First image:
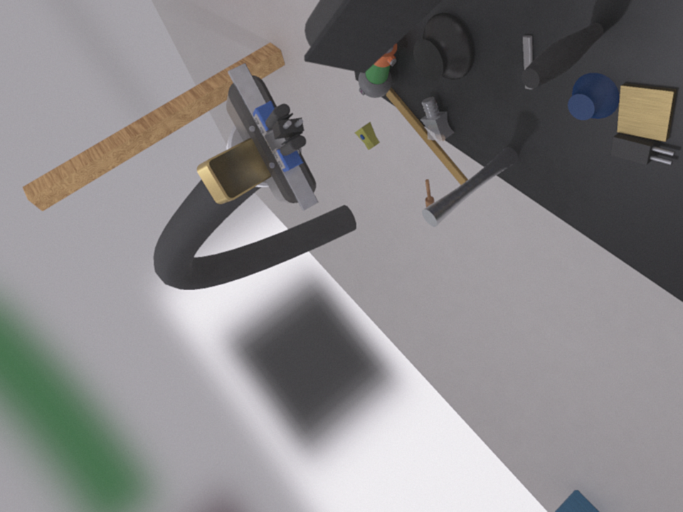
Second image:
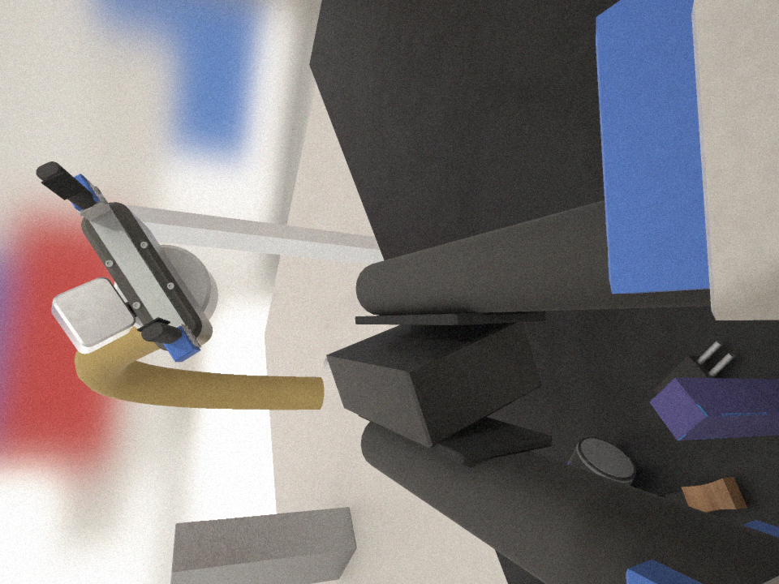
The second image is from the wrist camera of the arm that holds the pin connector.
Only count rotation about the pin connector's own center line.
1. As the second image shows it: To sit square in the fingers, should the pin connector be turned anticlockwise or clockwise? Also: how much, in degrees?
clockwise, 18°
